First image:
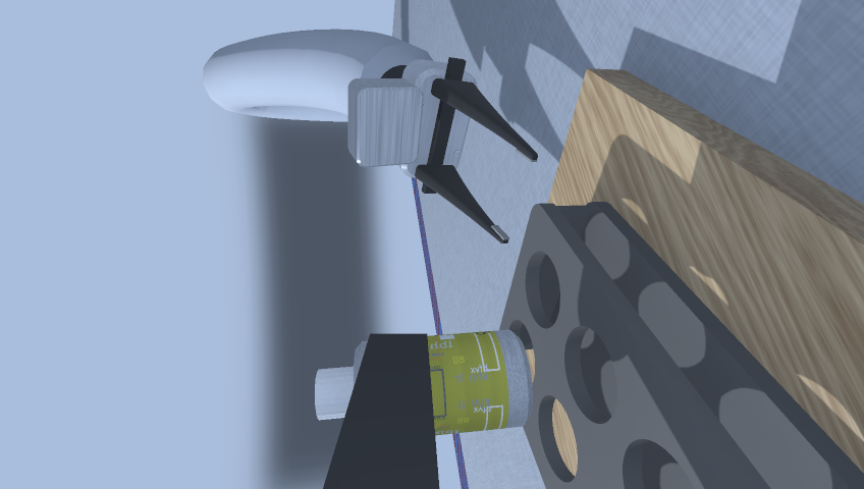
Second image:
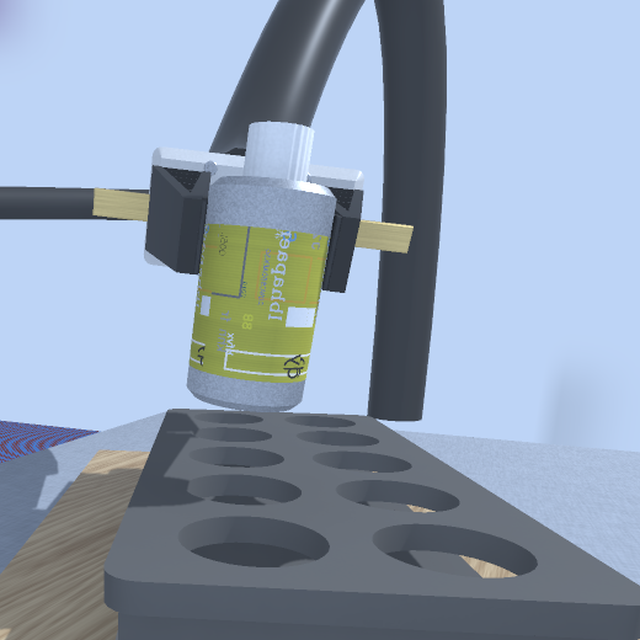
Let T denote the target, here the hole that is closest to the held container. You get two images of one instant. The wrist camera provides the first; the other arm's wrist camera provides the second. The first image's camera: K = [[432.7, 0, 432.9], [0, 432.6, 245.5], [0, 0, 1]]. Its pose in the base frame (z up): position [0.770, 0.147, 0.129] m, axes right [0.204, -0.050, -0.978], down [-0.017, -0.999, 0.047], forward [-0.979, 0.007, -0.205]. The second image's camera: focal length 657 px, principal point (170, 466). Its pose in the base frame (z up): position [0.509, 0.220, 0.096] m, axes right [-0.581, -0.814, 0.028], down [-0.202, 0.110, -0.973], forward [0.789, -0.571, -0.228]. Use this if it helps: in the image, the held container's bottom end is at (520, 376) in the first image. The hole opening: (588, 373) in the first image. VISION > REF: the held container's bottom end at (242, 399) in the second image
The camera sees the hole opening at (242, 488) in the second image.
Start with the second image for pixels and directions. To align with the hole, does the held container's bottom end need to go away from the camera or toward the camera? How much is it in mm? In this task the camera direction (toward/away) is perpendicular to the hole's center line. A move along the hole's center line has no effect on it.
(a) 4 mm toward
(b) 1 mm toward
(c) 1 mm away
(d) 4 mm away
c
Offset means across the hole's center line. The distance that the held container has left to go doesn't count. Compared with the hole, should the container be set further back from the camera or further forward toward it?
Further back
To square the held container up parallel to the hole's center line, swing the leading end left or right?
right
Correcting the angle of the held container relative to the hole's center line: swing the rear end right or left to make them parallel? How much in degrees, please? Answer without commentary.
left, 5°
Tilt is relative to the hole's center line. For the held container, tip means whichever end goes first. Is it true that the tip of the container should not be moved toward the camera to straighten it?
No
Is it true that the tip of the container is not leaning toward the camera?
Yes
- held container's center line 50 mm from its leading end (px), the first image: (365, 390)
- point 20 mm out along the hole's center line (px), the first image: (532, 380)
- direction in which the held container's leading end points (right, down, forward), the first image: [0.99, -0.06, 0.09]
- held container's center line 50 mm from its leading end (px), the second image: (272, 194)
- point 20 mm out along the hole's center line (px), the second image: (246, 415)
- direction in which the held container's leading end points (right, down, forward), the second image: [-0.11, 0.94, 0.31]
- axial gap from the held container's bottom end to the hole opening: 24 mm
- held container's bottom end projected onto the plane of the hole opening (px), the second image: (238, 489)
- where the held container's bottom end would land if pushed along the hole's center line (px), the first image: (587, 368)
